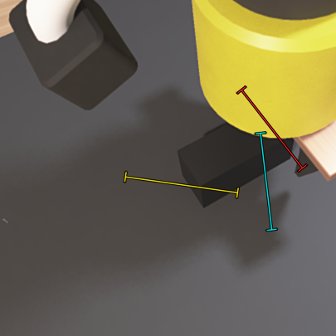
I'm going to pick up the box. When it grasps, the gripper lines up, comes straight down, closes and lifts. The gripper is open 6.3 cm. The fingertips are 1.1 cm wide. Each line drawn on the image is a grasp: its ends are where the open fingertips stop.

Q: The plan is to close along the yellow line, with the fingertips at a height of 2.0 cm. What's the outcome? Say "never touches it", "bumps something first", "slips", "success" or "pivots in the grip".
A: slips
